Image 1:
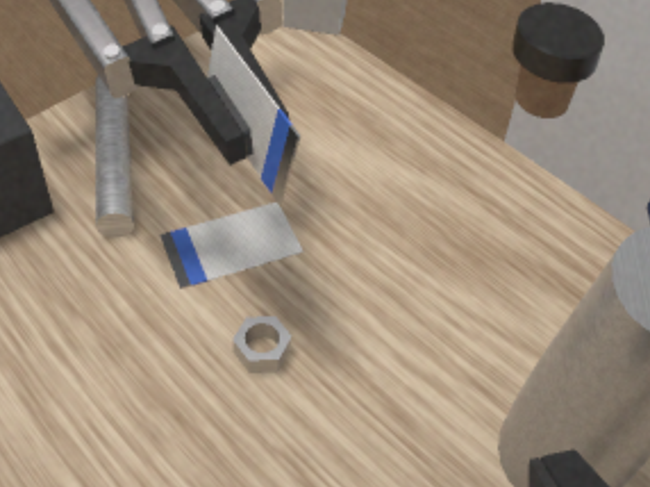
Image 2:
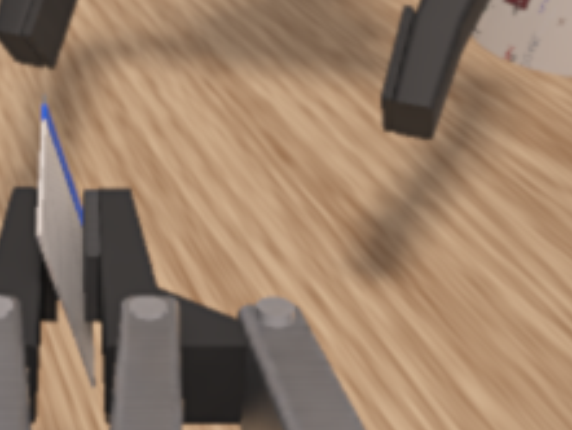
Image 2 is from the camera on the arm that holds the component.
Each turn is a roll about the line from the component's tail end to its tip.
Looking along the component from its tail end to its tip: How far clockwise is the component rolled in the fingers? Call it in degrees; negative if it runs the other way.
-17
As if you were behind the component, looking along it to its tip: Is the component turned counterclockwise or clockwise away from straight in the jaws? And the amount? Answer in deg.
17 deg counterclockwise
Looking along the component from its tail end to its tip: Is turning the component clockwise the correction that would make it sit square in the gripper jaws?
yes
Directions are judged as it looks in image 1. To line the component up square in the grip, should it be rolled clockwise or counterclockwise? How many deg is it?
17 deg counterclockwise
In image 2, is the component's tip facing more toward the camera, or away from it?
away
